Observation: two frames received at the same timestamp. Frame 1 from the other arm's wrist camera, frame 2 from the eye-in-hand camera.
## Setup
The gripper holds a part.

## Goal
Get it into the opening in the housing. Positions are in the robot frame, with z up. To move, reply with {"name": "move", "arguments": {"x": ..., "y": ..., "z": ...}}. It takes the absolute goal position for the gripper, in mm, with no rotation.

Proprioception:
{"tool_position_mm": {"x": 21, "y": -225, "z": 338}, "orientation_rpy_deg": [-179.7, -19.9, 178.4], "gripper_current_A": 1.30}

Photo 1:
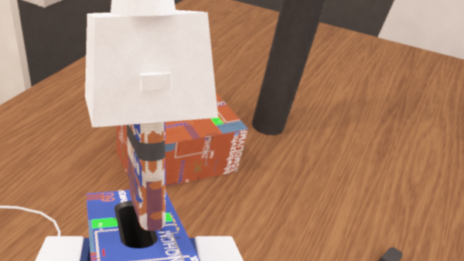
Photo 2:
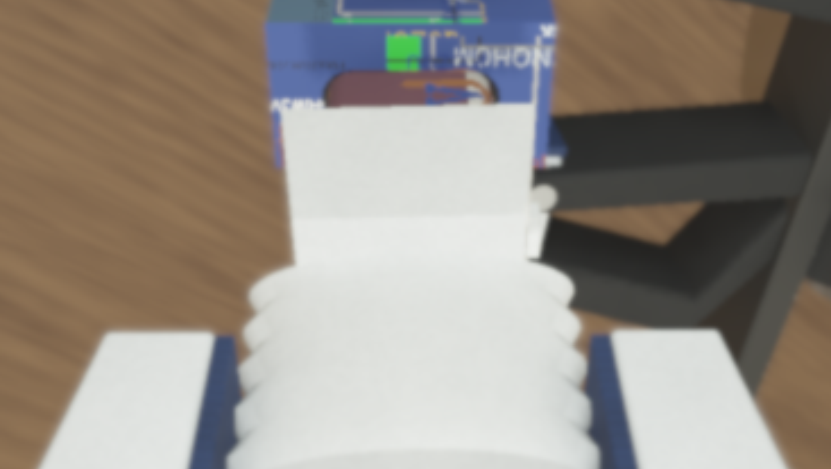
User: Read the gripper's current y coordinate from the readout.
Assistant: -225
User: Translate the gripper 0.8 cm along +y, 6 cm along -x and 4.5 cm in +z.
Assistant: {"name": "move", "arguments": {"x": -39, "y": -217, "z": 383}}
